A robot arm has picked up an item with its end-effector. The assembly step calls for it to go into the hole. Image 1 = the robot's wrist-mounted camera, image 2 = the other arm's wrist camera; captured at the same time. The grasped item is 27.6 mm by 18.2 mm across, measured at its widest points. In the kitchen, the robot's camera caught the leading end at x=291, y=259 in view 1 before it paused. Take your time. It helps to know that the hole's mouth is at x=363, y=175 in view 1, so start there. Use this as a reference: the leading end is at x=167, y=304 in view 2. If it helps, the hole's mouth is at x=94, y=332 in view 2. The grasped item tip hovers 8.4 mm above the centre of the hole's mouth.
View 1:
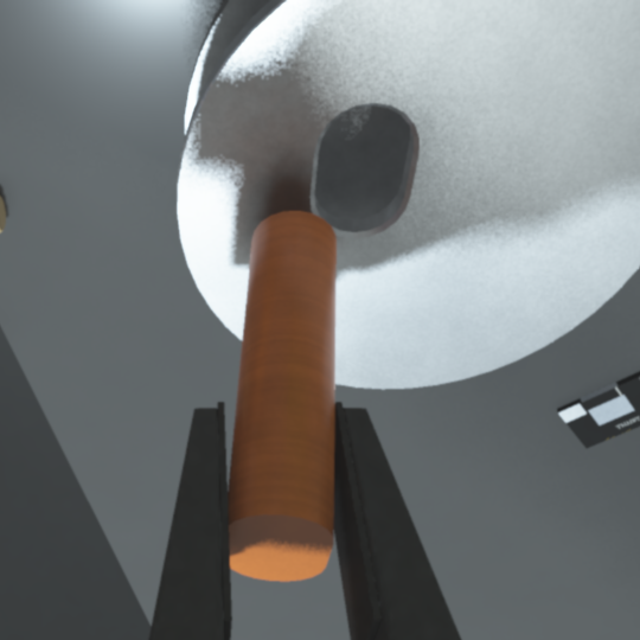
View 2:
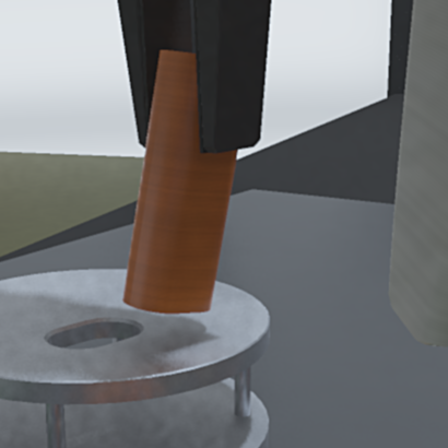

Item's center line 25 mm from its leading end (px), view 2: x=181, y=218

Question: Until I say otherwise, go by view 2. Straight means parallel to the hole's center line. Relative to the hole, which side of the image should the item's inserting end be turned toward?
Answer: Right

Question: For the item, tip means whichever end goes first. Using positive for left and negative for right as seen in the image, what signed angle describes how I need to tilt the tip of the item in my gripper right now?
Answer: -10°
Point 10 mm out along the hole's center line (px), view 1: x=368, y=200
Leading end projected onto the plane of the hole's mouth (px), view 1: x=290, y=238
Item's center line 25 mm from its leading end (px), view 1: x=287, y=348

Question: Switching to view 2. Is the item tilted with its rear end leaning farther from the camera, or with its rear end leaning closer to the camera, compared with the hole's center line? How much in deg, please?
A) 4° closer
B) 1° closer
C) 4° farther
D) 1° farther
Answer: C

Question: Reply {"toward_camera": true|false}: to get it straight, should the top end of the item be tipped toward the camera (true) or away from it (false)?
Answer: {"toward_camera": true}
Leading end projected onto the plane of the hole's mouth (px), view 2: x=167, y=332

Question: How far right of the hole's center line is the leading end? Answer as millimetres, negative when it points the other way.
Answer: +21.1

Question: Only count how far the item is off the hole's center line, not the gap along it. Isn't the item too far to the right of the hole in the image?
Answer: Yes

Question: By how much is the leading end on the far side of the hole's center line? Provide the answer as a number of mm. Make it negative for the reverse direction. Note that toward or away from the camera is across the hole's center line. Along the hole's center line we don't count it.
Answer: -1.3

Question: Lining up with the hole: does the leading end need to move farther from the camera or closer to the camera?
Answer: Farther
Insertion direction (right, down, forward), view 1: [0.05, -0.73, 0.68]
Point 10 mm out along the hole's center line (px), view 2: x=93, y=299
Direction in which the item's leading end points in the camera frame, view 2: [-0.13, 0.97, 0.21]

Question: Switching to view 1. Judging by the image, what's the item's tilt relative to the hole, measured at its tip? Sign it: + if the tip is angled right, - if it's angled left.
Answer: 6°

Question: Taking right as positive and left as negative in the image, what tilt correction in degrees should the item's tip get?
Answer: -6°

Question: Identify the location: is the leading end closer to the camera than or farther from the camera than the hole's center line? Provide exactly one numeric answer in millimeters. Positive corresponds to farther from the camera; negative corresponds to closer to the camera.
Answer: +12.2

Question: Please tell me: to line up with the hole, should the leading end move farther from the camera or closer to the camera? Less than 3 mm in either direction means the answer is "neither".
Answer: Closer
